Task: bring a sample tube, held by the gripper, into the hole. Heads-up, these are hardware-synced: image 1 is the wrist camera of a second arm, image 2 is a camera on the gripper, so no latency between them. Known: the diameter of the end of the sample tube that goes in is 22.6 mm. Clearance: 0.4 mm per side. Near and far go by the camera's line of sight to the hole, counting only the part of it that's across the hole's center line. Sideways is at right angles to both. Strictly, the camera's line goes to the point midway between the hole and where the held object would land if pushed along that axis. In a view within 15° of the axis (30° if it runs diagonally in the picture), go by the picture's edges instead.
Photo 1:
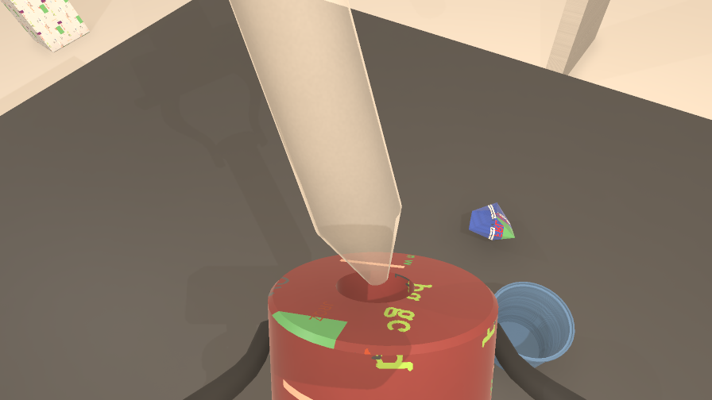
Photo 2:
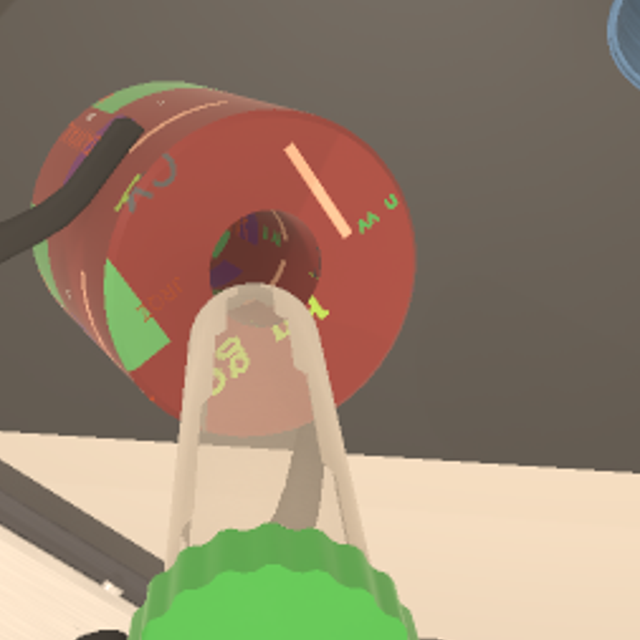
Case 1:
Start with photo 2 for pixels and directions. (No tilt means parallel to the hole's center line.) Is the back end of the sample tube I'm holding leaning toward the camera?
Yes.

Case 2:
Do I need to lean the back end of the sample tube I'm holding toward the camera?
No.

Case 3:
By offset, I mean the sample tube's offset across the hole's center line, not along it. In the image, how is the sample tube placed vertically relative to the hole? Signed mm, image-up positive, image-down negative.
-8.6 mm

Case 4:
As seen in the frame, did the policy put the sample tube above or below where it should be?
Below

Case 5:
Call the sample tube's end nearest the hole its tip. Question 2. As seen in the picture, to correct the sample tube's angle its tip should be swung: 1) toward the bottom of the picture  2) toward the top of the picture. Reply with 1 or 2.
1
